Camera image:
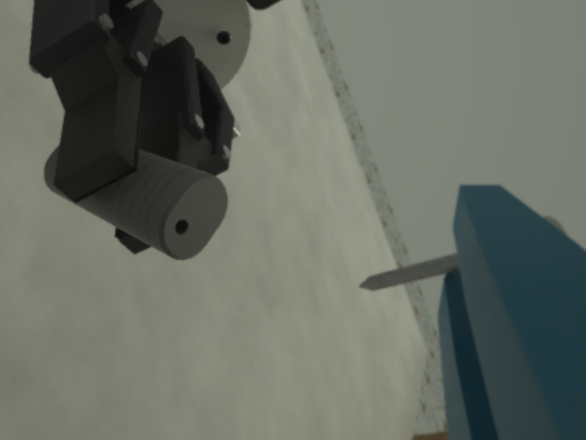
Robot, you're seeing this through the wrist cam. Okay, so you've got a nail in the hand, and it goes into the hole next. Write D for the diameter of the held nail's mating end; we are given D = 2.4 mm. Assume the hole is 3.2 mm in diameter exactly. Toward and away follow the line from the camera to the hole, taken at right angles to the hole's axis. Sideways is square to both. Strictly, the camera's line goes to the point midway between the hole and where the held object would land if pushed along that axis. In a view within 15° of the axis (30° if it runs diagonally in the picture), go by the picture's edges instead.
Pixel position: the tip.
[359, 286]
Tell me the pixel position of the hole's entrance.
[181, 227]
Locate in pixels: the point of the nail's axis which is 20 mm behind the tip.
[441, 265]
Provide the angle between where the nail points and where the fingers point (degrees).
56°
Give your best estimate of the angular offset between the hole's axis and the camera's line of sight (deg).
38°
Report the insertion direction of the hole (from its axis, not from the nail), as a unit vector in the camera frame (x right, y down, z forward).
[-0.61, -0.07, 0.79]
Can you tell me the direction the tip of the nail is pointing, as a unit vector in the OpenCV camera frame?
[-0.43, 0.42, 0.80]
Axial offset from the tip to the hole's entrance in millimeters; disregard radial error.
46.9 mm
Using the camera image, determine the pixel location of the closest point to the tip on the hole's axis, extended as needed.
[341, 303]
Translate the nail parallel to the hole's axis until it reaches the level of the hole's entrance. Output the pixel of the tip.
[197, 215]
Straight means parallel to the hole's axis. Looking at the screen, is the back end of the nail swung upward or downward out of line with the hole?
upward
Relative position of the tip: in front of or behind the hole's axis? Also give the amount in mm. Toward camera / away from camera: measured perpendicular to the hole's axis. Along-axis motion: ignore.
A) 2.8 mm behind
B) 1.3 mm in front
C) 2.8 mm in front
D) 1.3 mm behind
A
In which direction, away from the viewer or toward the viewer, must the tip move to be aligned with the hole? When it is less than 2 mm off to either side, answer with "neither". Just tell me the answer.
Toward
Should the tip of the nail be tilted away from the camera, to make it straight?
No
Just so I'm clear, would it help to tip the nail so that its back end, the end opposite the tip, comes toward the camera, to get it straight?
No
